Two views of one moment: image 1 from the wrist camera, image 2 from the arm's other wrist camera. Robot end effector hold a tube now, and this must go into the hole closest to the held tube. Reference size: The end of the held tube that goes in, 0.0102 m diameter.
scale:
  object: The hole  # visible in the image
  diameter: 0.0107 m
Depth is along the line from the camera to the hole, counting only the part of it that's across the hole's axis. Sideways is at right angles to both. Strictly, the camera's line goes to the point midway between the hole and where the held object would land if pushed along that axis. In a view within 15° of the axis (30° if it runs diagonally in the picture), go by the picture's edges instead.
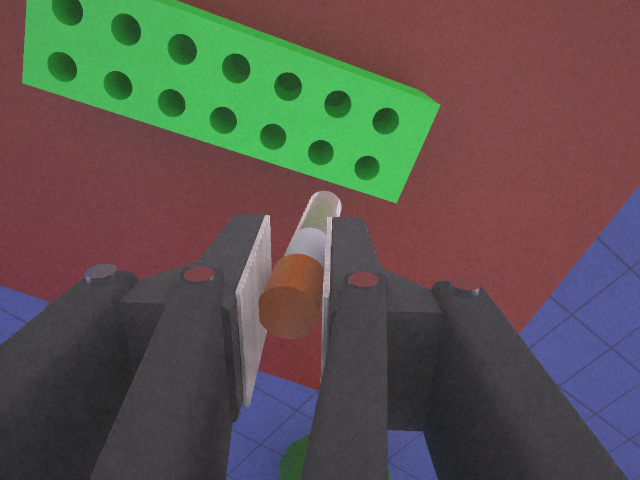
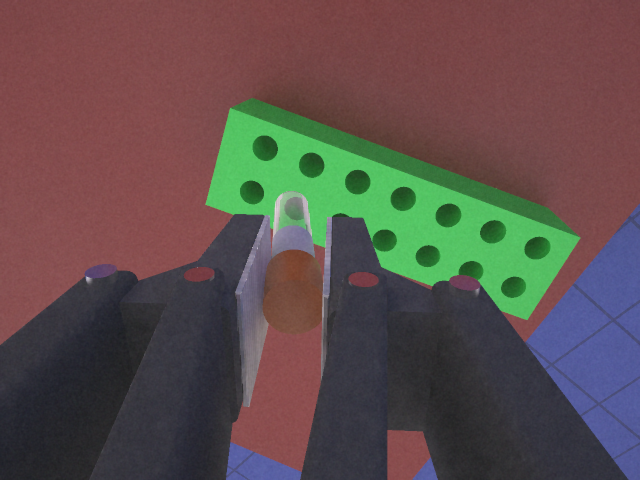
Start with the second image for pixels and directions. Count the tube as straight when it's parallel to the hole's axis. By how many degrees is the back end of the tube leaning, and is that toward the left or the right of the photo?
8.9°, toward the right.
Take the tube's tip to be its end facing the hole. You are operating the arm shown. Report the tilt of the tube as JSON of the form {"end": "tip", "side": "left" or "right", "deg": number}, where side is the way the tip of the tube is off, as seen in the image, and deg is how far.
{"end": "tip", "side": "left", "deg": 8.9}
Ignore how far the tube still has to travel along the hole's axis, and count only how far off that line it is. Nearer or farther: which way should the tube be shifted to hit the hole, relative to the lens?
Farther
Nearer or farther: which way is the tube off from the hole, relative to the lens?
Nearer
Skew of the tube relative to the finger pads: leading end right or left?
left
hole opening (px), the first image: (320, 152)
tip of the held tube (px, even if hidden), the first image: (325, 205)
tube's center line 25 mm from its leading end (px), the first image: (312, 240)
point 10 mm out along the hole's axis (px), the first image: (321, 160)
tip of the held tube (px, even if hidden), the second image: (291, 205)
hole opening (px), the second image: (311, 165)
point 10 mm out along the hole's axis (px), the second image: (308, 171)
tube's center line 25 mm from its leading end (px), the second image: (292, 239)
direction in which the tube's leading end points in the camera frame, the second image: [-0.07, -0.41, 0.91]
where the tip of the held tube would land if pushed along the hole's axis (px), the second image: (311, 163)
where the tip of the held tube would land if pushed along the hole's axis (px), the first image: (320, 154)
